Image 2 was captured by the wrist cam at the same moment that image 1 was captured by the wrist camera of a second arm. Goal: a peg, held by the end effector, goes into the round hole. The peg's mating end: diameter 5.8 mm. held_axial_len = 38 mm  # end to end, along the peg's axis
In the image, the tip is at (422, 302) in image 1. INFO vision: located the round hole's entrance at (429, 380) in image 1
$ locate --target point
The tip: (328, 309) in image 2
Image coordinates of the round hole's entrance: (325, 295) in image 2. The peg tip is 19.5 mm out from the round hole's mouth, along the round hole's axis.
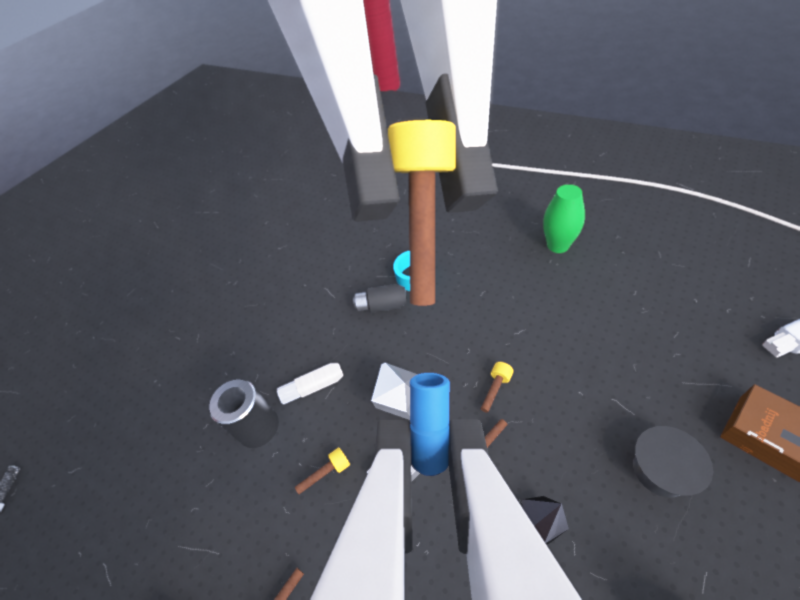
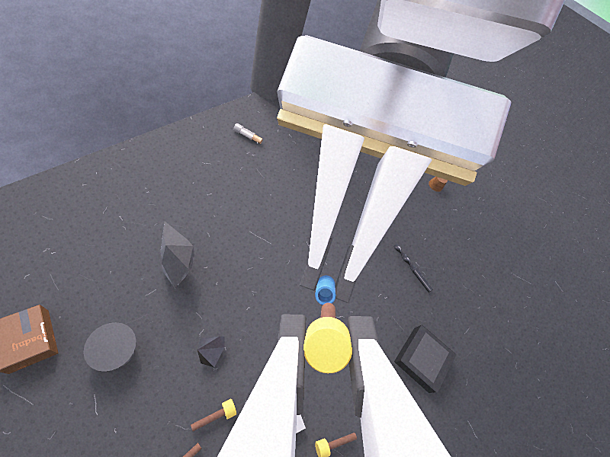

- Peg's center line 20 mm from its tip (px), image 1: (421, 214)
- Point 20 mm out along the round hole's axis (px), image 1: (429, 300)
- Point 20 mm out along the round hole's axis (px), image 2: (324, 308)
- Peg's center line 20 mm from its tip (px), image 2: (328, 327)
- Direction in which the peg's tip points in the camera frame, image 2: [0.09, -0.06, 0.99]
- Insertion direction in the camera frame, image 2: [0.09, -0.06, 0.99]
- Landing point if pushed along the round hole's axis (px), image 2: (328, 296)
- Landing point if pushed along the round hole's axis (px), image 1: (422, 380)
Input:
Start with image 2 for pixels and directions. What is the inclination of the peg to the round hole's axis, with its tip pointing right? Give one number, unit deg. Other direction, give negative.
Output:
0.0
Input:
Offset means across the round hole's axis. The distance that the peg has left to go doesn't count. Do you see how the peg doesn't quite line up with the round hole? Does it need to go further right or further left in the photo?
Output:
It needs to go further left.
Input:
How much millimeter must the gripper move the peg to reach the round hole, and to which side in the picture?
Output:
1.5 mm to the left
